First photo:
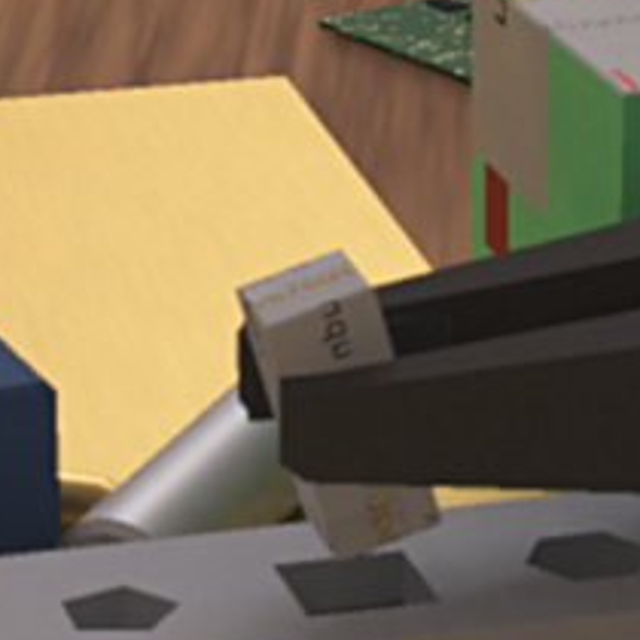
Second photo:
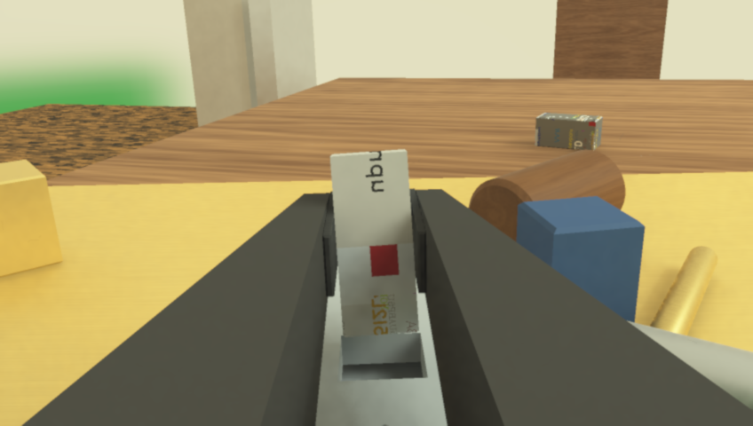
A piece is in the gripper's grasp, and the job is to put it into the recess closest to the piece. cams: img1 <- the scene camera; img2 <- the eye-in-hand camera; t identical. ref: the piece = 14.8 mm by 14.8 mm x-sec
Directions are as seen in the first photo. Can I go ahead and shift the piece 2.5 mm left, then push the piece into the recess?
Not yet. Swing the piece's top 15° right and 7° farther from the camera, pivoting on its lower end. Then make that move, and push it straight in.
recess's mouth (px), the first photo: (355, 582)
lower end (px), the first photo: (374, 522)
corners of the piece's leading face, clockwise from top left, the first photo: (311, 520), (408, 482), (439, 524), (340, 562)
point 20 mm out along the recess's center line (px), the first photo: (355, 441)
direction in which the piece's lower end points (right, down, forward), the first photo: [0.31, 0.83, 0.46]
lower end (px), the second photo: (380, 326)
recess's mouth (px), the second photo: (381, 355)
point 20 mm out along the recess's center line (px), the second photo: (378, 269)
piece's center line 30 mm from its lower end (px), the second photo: (370, 180)
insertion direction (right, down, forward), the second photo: [0.03, 0.95, 0.32]
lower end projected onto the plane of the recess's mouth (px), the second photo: (382, 362)
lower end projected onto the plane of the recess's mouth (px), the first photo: (374, 580)
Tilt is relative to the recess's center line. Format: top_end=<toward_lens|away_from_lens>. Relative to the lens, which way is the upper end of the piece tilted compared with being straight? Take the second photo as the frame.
top_end=away_from_lens
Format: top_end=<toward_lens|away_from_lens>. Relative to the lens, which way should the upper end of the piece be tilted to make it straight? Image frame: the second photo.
top_end=toward_lens
